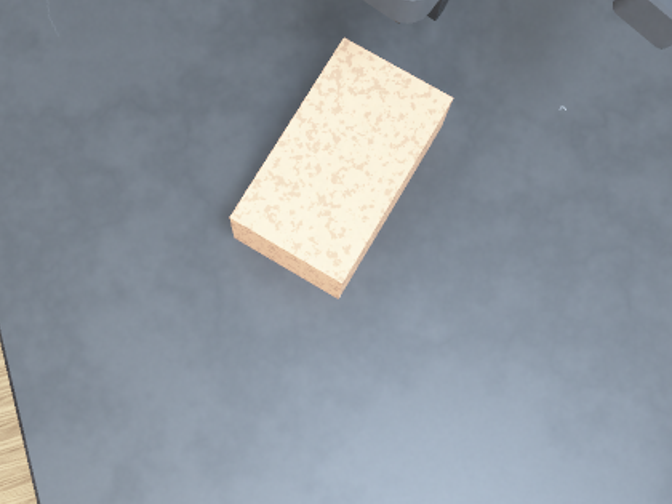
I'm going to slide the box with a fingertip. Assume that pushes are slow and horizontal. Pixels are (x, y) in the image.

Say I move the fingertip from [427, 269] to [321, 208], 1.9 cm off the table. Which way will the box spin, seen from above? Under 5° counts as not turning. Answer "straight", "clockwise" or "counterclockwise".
clockwise
